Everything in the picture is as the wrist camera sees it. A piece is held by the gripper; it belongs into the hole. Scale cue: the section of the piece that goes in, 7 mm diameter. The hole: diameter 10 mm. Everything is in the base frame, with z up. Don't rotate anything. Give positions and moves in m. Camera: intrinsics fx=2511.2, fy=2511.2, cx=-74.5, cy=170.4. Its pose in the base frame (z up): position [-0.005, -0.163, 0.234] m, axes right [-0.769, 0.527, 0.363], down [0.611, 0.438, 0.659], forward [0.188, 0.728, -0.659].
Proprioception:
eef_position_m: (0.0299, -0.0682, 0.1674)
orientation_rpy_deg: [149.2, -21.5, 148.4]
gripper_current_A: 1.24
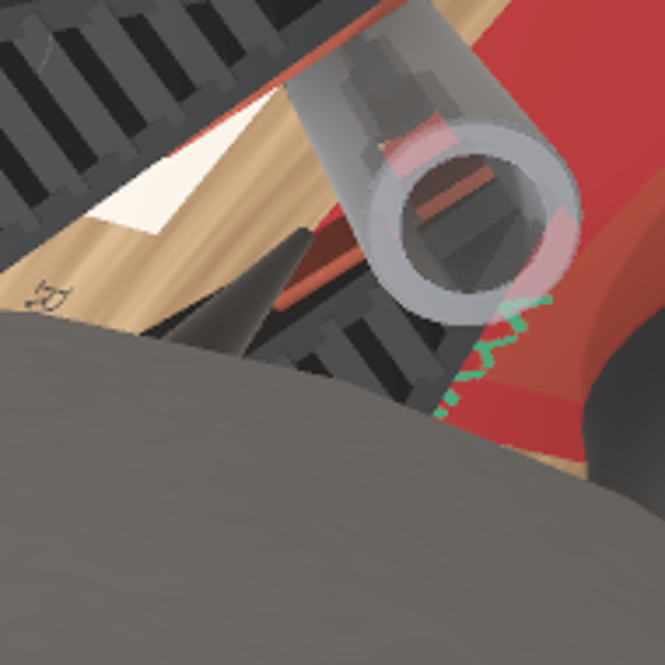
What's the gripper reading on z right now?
0.1674 m
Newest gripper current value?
1.24 A
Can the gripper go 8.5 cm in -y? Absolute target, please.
(0.0299, -0.1532, 0.1674)
